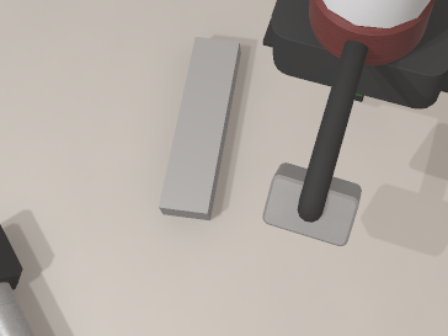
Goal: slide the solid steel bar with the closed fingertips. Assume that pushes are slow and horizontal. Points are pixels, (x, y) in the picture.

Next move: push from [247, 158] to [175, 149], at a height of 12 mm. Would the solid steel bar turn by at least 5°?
Yes
